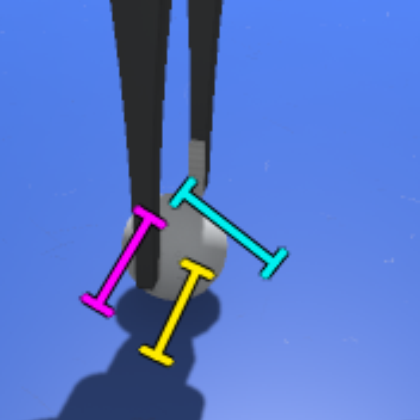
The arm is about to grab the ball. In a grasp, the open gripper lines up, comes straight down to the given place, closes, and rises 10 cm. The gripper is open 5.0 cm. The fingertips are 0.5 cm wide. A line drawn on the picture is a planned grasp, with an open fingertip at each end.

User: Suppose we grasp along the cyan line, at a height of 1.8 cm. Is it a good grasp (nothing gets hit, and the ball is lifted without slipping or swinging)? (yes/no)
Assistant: no
